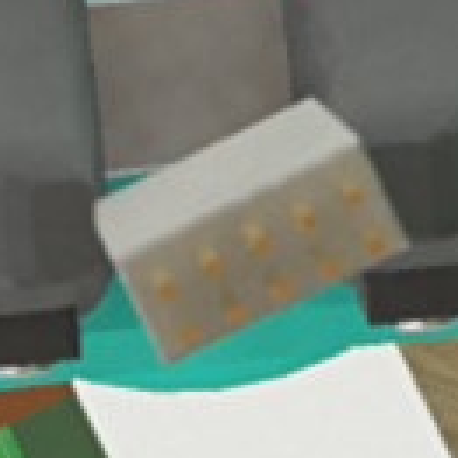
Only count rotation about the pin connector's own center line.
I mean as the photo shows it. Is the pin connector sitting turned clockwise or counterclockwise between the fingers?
counterclockwise
